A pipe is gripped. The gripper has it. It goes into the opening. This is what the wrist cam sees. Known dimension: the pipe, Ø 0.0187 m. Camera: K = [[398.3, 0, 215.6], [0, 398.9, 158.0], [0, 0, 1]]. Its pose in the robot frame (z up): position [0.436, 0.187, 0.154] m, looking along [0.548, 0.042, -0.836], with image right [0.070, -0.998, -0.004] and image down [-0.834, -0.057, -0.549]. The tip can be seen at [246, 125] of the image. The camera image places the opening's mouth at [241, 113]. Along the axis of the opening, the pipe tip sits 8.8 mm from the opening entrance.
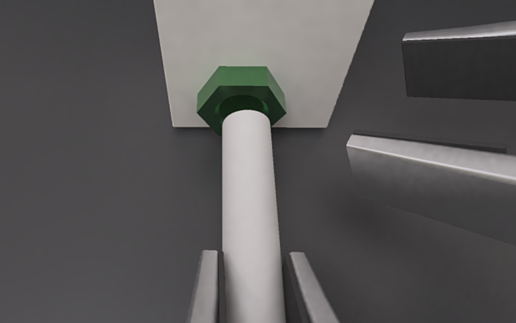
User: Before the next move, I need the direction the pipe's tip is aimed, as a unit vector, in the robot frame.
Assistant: [1.00, 0.06, 0.00]
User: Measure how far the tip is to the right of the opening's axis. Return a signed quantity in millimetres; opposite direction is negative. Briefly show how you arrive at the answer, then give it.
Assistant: Tip at [246, 125], opening at [241, 113]
Gap along the axis ≈ 8.8 mm
Pushed straight in, it lands at [245, 108]
Its miss has a component of 4.2 px to the right
Scale that way ≈ 2.44 px/mm
Offset = 4.2 / 2.44 = 1.7 mm
Answer: 1.7
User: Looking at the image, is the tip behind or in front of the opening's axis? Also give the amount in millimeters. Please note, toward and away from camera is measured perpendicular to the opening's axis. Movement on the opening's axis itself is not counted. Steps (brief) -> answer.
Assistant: Tip at [246, 125], opening at [241, 113]
Gap along the axis ≈ 8.8 mm
Pushed straight in, it lands at [245, 108]
Its miss has a component of 4.5 px toward the viewer
Scale that way ≈ 1.58 px/mm
Offset = 4.5 / 1.58 = 2.8 mm
Answer: in front, 2.8 mm
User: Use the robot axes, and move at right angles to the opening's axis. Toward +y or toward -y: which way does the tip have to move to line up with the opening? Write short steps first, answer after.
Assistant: Move to the right ≈ -1.7 mm, along [0.06, -1.00, 0.08]
Move away from the viewer ≈ 2.8 mm, along [0.00, -0.08, -1.00]
y: -1.7 × -1.0 + 2.8 × -0.08 = 1.5 mm
Answer: +y
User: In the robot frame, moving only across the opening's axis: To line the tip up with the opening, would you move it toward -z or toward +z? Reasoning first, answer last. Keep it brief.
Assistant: Move to the right ≈ -1.7 mm, along [0.06, -1.00, 0.08]
Move away from the viewer ≈ 2.8 mm, along [0.00, -0.08, -1.00]
z: -1.7 × 0.08 + 2.8 × -1.0 = -2.9 mm
Answer: -z
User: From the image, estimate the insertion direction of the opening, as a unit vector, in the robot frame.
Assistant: [1.00, 0.06, 0.00]
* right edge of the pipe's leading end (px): [269, 124]
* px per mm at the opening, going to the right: 2.4
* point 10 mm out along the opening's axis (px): [242, 132]
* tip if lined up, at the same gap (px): [242, 130]
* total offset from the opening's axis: 3.3 mm
